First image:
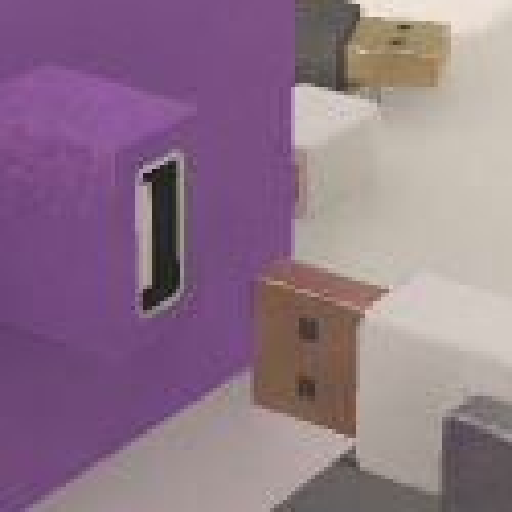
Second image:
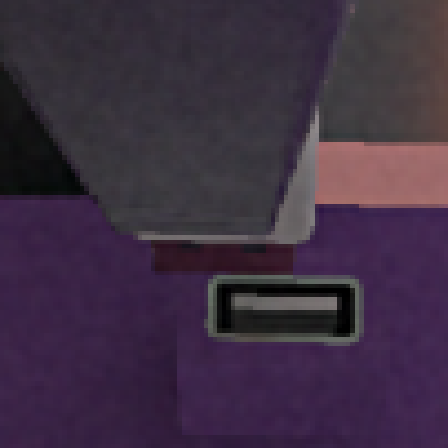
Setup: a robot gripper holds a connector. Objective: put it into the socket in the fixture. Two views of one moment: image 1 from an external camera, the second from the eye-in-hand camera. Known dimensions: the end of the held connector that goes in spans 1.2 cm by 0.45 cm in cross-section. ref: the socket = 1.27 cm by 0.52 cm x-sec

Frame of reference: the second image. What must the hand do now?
Move the connector 5.4 mm to the right. Then push it straight in.

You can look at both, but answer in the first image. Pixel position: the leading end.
(265, 329)

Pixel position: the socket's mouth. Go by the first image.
(160, 235)

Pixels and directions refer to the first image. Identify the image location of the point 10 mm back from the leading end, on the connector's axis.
(366, 362)

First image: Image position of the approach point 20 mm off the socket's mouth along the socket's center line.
(354, 298)

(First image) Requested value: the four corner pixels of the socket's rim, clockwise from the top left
(139, 176), (178, 155), (179, 292), (141, 314)

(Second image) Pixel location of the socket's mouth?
(284, 308)

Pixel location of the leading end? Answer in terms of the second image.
(224, 251)

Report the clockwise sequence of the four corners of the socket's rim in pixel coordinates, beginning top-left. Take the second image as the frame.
(215, 281), (354, 284), (354, 336), (214, 333)

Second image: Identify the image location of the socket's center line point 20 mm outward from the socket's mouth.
(288, 209)

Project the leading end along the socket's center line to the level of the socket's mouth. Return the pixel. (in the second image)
(225, 305)

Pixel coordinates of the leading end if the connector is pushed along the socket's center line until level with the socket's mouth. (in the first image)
(159, 293)
